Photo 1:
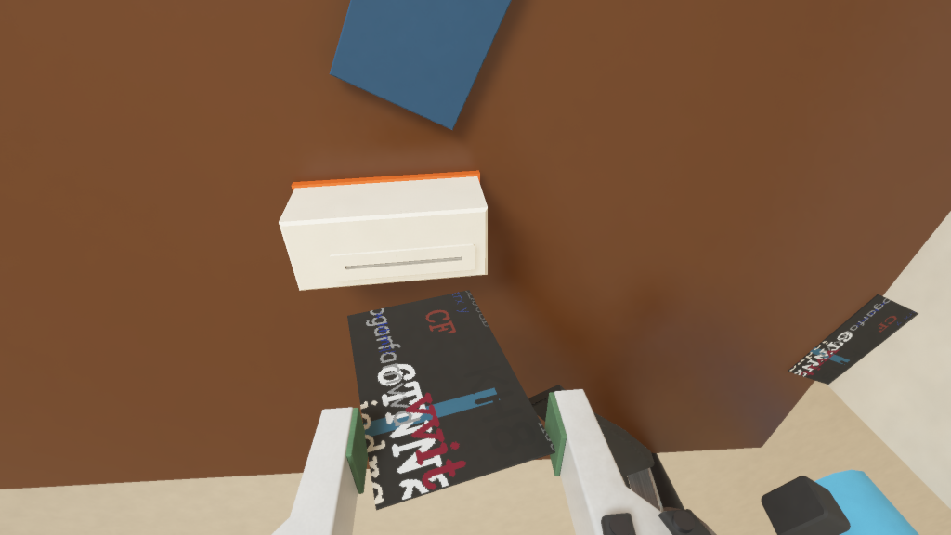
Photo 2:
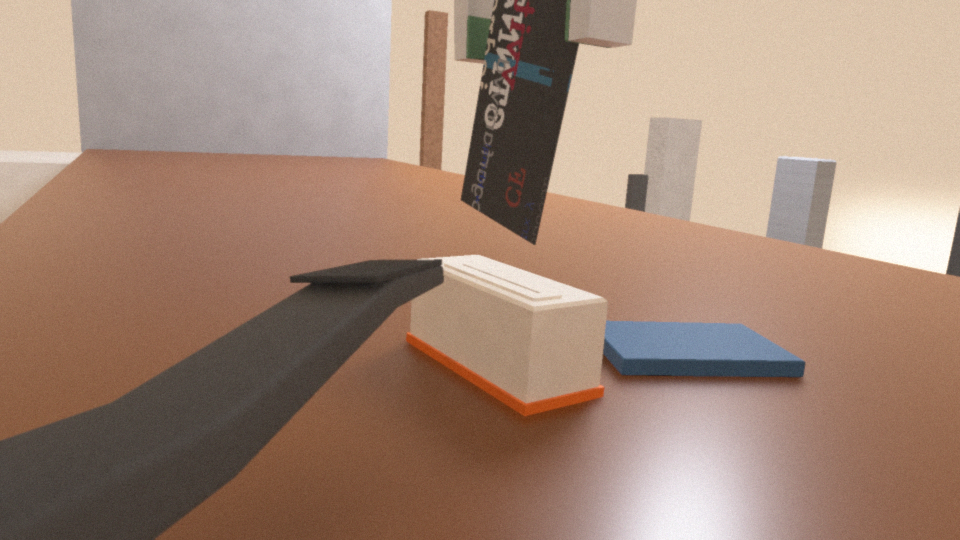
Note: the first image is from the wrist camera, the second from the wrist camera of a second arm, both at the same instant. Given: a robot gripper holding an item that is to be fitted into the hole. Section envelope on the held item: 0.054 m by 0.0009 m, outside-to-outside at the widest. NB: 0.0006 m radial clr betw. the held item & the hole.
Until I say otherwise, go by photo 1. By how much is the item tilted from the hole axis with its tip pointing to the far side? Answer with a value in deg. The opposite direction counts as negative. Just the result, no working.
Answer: +2

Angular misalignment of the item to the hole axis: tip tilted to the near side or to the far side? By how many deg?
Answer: Far side, 2°

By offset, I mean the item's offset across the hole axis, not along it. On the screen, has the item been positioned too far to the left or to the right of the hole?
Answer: It has been positioned too far to the right.

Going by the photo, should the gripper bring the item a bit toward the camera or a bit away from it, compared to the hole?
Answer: A bit toward the camera, 4.6 mm.

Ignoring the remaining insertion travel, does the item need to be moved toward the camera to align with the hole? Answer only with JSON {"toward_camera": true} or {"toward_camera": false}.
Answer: {"toward_camera": true}
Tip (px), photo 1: (410, 302)
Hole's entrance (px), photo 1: (404, 263)
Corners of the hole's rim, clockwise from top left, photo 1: (345, 266), (461, 256), (461, 260), (346, 269)
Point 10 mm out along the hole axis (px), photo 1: (404, 275)
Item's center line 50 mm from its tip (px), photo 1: (439, 386)
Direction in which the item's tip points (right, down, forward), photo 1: [-0.31, -0.54, 0.78]
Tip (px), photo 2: (495, 221)
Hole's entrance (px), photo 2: (498, 277)
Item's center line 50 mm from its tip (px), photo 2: (518, 96)
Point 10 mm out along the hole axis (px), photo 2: (499, 254)
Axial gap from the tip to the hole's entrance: 24.4 mm
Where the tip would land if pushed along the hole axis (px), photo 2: (491, 279)
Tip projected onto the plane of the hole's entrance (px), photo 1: (409, 271)
